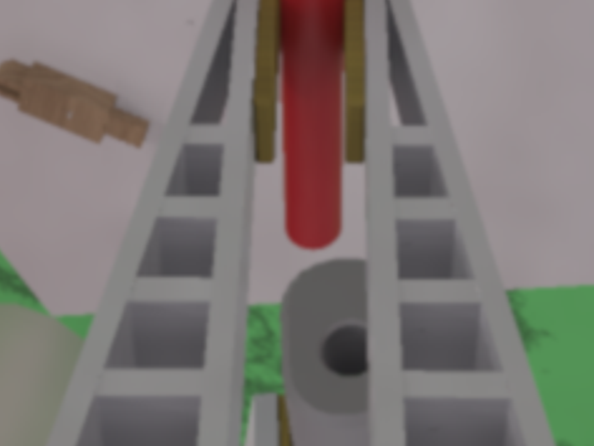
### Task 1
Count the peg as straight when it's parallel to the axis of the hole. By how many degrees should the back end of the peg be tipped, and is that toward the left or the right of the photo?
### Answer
4°, toward the left.
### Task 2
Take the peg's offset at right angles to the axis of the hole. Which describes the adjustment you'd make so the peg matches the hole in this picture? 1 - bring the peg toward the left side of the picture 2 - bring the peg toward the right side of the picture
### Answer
2
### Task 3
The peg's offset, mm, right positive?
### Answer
-3.0 mm
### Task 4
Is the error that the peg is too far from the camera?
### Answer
Yes
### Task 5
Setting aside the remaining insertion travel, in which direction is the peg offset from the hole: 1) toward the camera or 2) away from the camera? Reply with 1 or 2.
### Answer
2
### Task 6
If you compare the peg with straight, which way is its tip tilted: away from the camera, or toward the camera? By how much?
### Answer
Away from the camera, 3 degrees
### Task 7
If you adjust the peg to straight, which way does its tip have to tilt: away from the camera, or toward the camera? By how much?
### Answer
Toward the camera, 3 degrees
